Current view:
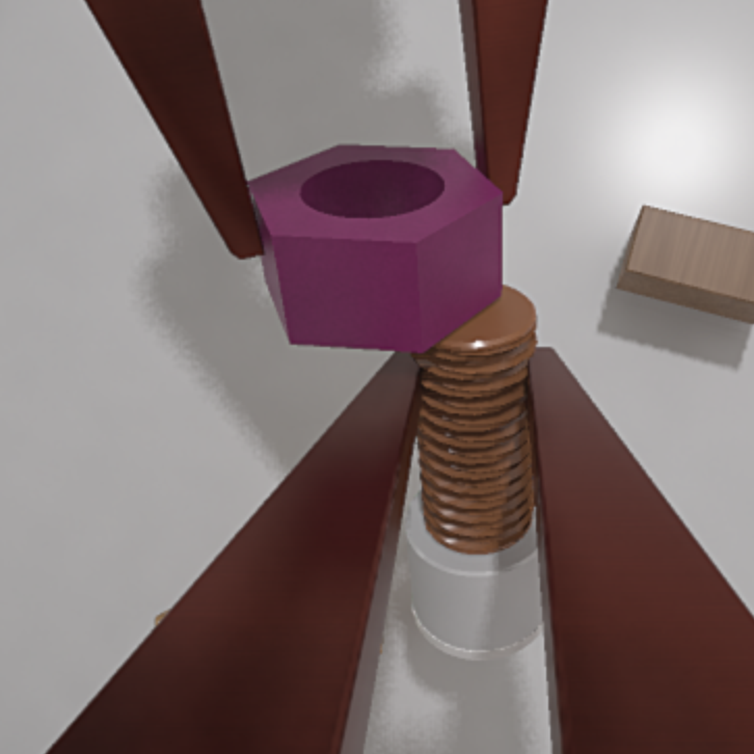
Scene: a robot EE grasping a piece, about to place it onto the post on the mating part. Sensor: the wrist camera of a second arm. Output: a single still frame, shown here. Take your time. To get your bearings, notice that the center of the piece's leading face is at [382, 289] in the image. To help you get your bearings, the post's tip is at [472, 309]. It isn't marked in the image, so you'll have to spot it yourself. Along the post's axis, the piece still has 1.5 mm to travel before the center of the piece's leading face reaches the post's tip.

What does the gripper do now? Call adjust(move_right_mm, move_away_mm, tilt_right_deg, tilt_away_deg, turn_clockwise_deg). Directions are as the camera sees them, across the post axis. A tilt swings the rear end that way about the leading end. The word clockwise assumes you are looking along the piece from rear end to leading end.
adjust(16.0, -6.8, -1, 2, 0)
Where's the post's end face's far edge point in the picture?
[467, 281]
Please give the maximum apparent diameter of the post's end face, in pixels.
121 px
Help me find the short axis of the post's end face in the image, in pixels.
61 px
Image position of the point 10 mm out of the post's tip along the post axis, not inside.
[470, 259]
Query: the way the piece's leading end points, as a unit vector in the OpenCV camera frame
[0.00, 0.84, 0.55]
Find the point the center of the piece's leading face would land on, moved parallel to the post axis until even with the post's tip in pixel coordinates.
[382, 296]
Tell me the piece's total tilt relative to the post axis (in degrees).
2.3 deg
